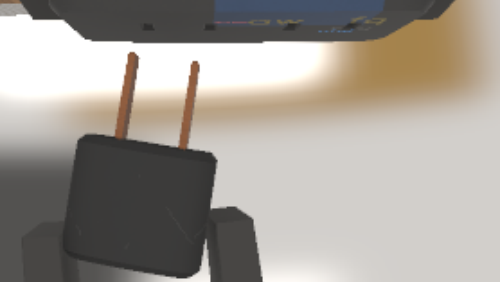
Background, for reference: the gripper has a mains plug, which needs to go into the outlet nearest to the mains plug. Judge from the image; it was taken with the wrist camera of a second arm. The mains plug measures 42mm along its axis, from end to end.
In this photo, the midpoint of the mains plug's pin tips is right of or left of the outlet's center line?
left

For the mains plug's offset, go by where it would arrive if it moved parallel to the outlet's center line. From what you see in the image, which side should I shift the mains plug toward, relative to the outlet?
The right

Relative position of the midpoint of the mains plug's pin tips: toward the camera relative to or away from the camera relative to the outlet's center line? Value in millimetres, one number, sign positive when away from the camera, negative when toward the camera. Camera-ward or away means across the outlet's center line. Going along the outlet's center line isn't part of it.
0.4

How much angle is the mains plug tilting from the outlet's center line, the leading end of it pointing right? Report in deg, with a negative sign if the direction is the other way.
8

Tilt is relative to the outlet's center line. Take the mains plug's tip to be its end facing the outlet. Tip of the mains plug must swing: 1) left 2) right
1

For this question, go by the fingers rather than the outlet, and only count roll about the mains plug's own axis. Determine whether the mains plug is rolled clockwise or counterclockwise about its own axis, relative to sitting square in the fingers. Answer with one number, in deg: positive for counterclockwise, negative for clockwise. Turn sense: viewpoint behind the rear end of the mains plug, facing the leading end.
8

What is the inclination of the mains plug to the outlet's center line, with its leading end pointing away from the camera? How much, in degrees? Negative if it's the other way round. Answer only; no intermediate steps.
-1

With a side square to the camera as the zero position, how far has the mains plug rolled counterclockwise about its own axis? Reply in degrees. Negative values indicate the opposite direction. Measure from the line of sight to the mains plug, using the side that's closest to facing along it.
7
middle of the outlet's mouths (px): (178, 27)
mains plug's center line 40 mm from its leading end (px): (134, 251)
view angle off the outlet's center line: 80 degrees
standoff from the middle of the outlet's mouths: 6.3 mm
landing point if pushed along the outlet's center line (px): (165, 27)
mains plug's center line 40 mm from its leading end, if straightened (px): (164, 254)
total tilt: 9 degrees
